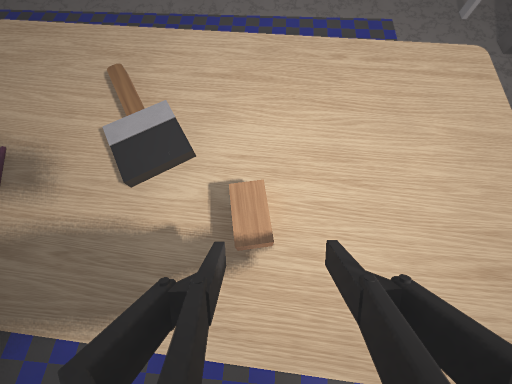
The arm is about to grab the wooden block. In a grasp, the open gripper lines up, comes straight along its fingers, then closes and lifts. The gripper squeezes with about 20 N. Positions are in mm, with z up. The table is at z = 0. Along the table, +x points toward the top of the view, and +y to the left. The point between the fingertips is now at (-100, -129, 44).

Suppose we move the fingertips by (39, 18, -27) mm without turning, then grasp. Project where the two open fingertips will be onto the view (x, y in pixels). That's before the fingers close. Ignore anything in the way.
(210, 208) and (288, 207)

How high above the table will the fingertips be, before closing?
17 mm

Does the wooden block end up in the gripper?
Yes

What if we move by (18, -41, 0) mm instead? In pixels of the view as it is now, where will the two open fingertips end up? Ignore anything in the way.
(288, 225) and (384, 224)

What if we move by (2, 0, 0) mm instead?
(225, 250) and (325, 249)
